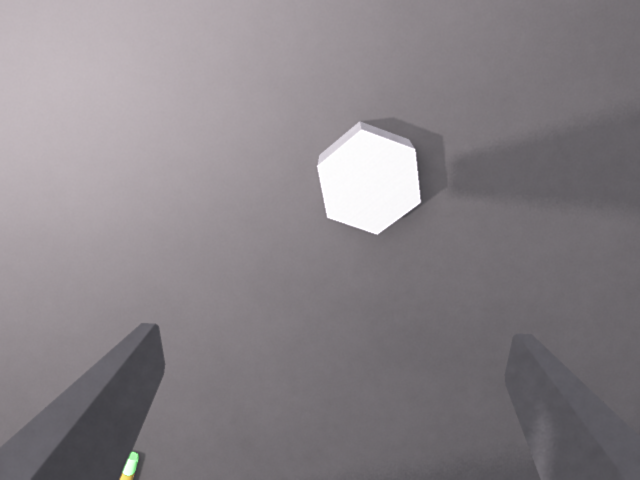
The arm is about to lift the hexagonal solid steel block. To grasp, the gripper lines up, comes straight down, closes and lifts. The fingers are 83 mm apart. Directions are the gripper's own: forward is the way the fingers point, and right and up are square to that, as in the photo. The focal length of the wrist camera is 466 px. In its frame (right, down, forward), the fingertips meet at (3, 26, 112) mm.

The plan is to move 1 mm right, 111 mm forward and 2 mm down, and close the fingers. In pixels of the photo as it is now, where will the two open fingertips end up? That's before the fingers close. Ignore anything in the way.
(249, 199) and (431, 202)

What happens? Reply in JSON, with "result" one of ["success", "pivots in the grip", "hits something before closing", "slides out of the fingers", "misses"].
{"result": "success"}
